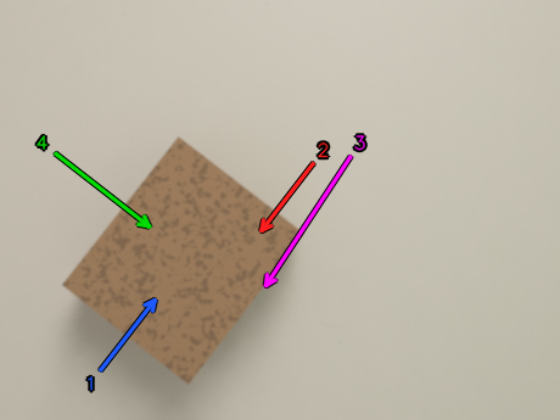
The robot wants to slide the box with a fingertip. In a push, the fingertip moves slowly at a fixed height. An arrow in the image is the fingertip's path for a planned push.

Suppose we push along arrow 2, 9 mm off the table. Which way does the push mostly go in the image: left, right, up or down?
down

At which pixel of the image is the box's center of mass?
(187, 257)

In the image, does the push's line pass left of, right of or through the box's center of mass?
Right of it

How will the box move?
It slides, and turns clockwise by about 15° (seen from above).
